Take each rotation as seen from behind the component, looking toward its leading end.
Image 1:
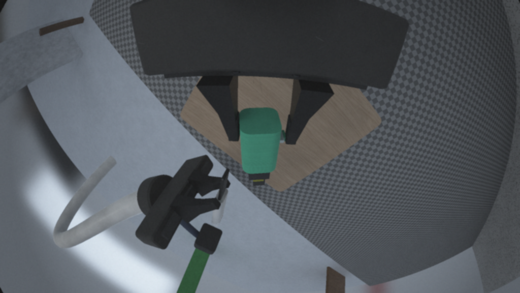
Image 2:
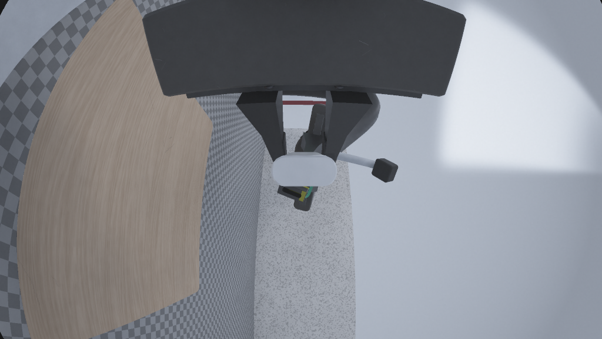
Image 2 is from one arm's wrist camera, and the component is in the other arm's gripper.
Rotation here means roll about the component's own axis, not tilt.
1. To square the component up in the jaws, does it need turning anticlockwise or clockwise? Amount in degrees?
8.5° clockwise
